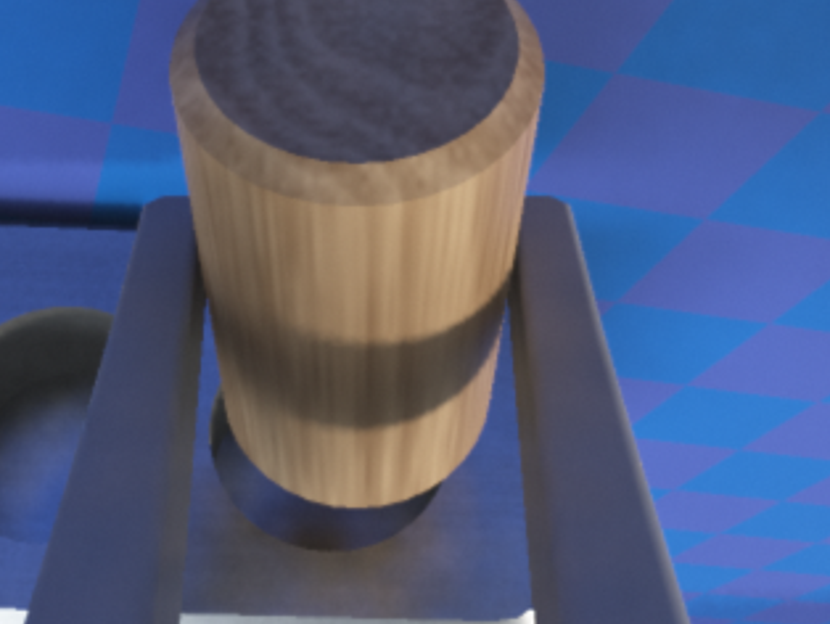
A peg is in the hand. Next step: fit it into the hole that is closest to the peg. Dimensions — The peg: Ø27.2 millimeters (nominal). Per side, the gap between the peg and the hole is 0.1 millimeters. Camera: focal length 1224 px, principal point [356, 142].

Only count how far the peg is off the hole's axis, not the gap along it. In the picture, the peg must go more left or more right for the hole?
More left

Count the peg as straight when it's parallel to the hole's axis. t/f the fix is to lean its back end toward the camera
true

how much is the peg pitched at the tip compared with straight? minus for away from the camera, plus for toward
+6°

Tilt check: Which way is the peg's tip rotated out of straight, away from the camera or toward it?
The tip is rotated 6° toward the camera.

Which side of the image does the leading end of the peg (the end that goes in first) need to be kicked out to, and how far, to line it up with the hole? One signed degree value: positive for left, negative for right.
6°
